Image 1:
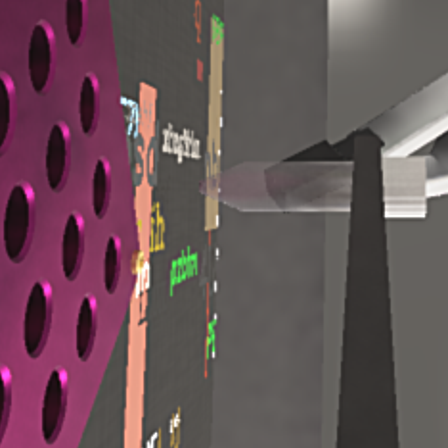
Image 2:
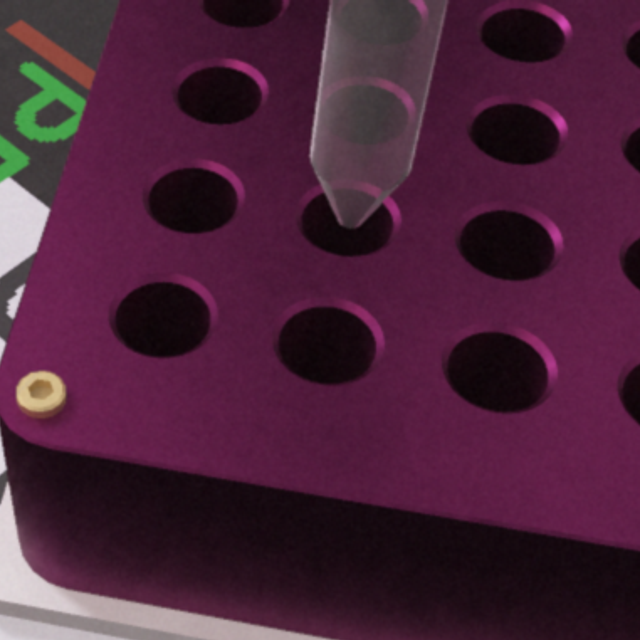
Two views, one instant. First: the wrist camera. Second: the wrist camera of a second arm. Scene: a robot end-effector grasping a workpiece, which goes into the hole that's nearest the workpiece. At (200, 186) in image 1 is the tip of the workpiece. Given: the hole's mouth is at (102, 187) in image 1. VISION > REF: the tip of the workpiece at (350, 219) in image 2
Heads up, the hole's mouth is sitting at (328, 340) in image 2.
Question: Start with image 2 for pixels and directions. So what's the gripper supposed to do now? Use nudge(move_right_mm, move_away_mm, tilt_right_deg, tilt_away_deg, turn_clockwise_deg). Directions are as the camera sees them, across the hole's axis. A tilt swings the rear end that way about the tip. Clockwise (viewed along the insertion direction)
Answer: nudge(-0.1, -0.1, 0, 0, 0)
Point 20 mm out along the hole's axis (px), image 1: (210, 187)
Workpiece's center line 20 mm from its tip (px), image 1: (308, 186)
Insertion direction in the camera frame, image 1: [-1.00, 0.00, 0.00]
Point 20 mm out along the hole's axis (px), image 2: (350, 206)
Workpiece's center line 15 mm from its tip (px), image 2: (371, 95)
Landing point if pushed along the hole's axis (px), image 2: (329, 339)
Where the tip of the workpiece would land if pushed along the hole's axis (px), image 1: (101, 186)

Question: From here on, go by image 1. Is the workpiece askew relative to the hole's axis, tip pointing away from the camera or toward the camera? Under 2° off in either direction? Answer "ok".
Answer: ok
